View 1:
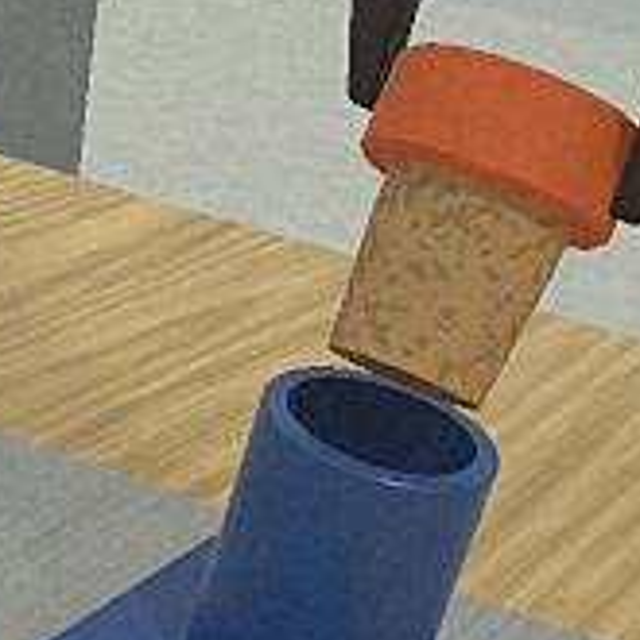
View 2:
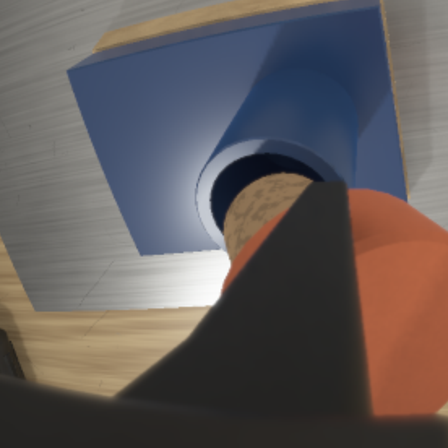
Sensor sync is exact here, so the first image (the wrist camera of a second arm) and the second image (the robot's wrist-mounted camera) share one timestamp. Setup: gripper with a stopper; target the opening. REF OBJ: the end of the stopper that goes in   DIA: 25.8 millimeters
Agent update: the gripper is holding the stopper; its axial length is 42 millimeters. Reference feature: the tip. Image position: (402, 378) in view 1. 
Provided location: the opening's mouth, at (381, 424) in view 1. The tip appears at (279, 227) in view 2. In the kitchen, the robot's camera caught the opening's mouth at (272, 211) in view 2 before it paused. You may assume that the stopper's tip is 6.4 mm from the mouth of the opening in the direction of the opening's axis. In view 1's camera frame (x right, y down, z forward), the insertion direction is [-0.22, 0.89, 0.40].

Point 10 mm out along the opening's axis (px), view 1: (402, 360)
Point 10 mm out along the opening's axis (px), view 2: (263, 240)
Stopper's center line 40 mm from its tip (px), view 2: (376, 351)
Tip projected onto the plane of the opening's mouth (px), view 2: (284, 209)
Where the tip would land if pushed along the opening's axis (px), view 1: (388, 418)
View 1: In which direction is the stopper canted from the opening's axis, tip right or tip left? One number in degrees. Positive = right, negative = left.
-5
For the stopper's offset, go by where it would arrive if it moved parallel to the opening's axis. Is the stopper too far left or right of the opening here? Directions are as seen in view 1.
right
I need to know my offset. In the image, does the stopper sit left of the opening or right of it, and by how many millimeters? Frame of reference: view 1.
Right of it, 0.7 mm
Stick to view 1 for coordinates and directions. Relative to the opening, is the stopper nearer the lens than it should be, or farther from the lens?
Farther
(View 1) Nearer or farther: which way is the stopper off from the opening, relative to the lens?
Farther
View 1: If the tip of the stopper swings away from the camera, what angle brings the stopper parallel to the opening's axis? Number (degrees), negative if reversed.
28
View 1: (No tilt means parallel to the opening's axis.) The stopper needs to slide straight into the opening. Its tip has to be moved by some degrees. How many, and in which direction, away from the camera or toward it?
28 degrees, away from the camera.
